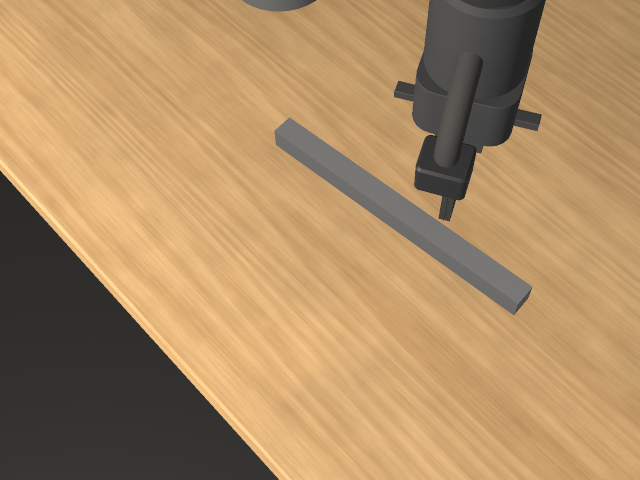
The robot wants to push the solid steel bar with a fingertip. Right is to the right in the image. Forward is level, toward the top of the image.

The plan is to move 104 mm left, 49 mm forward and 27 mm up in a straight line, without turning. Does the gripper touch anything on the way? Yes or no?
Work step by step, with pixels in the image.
Path of the gripper's tip: [447, 207] to [300, 131]
Height above the table: 10 mm to 37 mm
After 19 mm, a finger hits the solid steel bar at [414, 204].
Answer: Yes
